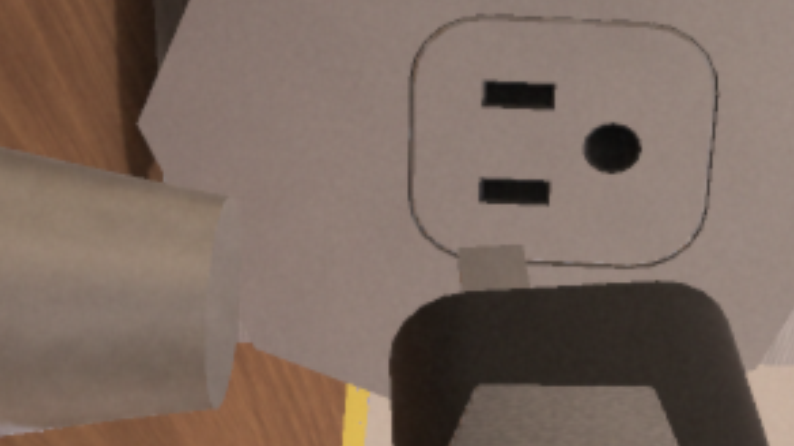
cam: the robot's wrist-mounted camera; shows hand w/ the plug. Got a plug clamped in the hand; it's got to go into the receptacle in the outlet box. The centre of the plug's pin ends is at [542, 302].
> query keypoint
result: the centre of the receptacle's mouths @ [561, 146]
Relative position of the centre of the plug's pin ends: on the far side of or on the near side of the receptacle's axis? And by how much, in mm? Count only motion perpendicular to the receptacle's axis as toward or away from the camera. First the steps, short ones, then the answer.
Tip at [542, 302], receptacle at [561, 146]
Gap along the axis ≈ 34.0 mm
Pushed straight in, it lands at [547, 133]
Its miss has a component of 12.3 px to the near side
Scale that way ≈ 7.61 px/mm
Offset = 12.3 / 7.61 = 1.6 mm
=> Near side, 1.6 mm
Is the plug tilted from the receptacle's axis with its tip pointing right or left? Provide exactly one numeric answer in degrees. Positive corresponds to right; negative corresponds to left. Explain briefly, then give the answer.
Tip at [542, 302]
10 mm back along its center line: [553, 363]
If it were straight, that would be at [540, 362]
The difference has a component of 12.7 px right
At about 10.69 px/mm, that's 12.7 / 10.69 = 1.2 mm
Its rear end leans asin(1.2 / 10) = 7° that way, so its tip points left
=> -7
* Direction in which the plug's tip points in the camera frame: [-0.12, -0.45, 0.88]
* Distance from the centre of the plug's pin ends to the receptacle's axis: 2.2 mm
